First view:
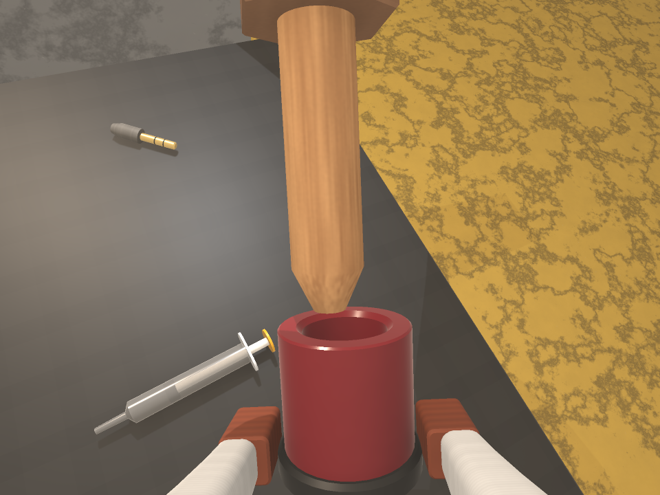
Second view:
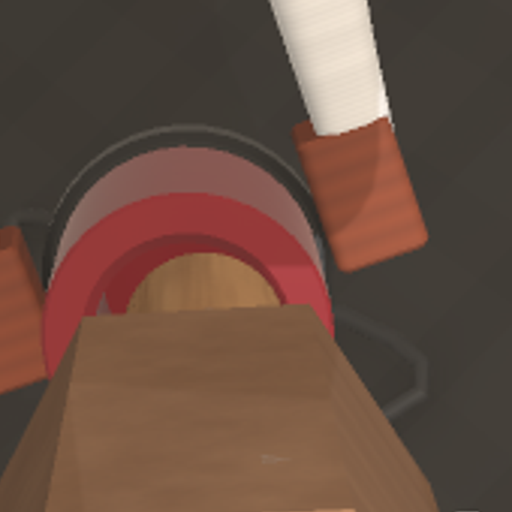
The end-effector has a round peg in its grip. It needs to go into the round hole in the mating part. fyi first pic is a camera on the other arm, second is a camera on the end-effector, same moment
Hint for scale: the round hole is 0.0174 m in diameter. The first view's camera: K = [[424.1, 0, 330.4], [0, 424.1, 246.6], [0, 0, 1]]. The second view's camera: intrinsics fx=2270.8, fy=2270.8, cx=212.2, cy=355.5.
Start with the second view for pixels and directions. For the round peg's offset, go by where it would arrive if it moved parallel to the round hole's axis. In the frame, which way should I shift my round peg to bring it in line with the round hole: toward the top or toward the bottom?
bottom
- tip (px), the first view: [329, 309]
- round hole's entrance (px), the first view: [344, 323]
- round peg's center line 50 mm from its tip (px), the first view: [316, 39]
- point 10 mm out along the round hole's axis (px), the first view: [342, 275]
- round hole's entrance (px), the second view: [187, 337]
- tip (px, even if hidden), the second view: [203, 308]
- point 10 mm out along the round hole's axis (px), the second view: [187, 365]
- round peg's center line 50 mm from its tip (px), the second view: [207, 481]
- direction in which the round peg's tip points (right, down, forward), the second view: [-0.01, -0.26, 0.97]
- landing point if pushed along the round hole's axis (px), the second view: [203, 298]
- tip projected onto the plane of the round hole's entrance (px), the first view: [330, 329]
